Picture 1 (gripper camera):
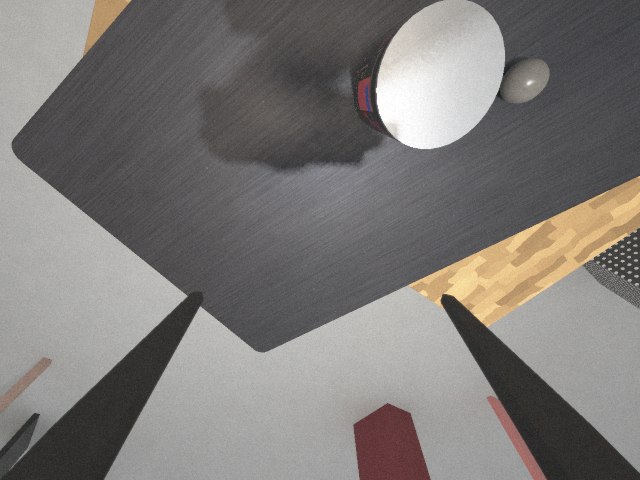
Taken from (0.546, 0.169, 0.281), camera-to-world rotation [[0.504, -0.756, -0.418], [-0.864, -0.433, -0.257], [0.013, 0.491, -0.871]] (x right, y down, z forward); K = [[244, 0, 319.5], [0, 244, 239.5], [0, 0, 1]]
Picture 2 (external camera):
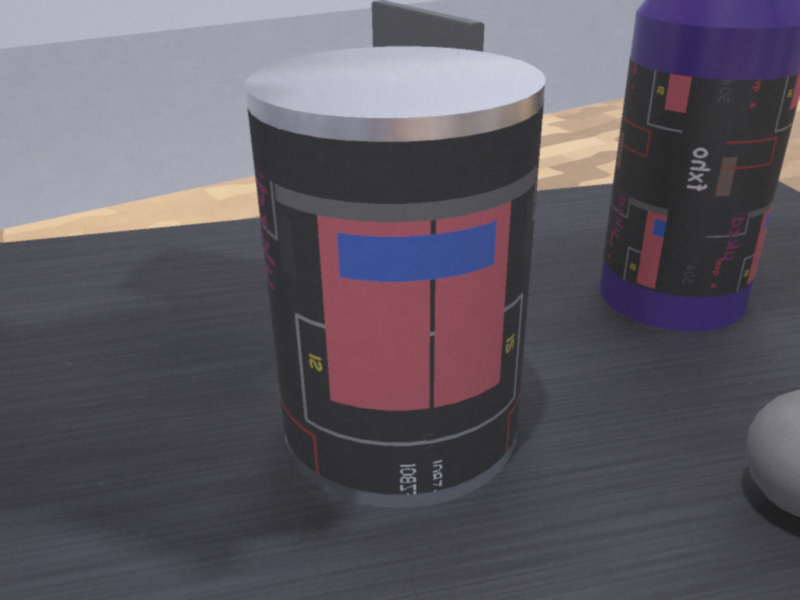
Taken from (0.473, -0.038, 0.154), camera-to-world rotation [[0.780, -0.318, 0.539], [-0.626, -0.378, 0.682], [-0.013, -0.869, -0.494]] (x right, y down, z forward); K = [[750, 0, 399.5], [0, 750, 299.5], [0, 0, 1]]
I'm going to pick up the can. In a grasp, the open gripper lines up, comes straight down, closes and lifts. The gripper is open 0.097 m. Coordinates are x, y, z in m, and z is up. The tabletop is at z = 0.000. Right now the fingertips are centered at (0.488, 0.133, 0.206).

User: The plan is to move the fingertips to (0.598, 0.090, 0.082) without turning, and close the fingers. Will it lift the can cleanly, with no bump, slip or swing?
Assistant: No

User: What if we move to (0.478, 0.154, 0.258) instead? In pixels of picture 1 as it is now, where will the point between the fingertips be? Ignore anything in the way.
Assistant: (221, 456)

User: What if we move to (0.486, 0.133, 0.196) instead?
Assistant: (321, 282)

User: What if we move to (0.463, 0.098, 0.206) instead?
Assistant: (357, 356)

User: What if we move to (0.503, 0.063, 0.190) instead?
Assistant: (456, 306)
